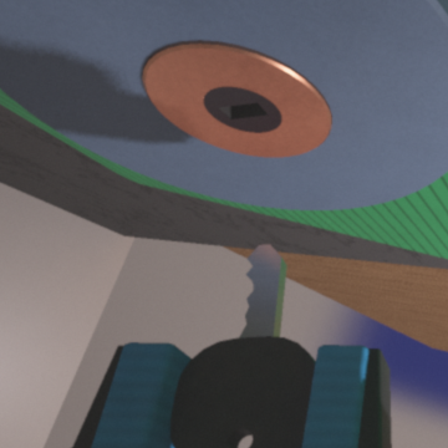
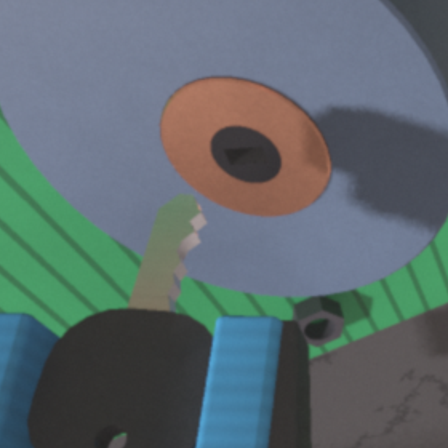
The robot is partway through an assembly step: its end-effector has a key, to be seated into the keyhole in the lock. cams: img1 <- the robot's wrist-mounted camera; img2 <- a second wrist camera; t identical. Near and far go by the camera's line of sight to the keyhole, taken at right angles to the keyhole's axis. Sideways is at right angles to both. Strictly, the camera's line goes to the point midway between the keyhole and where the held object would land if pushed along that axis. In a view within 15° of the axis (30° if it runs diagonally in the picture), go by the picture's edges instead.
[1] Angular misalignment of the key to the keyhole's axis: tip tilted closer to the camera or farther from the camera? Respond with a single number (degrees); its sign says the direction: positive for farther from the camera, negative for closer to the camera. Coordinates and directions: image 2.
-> -12
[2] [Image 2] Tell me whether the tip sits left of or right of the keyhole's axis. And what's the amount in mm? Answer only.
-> 5.6 mm left
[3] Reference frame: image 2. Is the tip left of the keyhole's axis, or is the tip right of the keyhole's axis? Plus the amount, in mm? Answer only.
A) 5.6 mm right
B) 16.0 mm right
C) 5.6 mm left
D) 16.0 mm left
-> C
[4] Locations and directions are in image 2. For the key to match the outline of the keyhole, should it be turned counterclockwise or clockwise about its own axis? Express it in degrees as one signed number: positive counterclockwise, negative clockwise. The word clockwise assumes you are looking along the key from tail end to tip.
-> +9
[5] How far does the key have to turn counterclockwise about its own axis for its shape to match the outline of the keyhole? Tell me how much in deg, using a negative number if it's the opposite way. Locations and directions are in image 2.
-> +9
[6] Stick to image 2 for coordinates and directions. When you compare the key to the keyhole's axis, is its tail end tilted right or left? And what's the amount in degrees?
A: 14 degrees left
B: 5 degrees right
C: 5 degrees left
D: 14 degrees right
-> B
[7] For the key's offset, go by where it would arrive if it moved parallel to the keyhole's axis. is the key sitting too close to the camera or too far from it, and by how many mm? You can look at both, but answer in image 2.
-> too close to the camera, 7.5 mm
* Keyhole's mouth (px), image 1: (243, 111)
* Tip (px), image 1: (267, 249)
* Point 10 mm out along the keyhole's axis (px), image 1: (241, 161)
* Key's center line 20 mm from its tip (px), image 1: (256, 342)
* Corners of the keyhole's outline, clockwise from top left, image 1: (218, 107), (257, 102), (268, 114), (230, 119)
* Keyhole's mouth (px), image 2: (246, 155)
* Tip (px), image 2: (189, 199)
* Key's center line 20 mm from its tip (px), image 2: (155, 316)
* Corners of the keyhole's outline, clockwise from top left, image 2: (223, 149), (262, 146), (268, 161), (230, 164)
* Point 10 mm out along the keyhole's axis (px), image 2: (232, 191)
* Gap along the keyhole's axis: 22.8 mm
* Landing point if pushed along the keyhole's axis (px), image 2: (227, 110)
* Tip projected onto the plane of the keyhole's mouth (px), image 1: (271, 141)
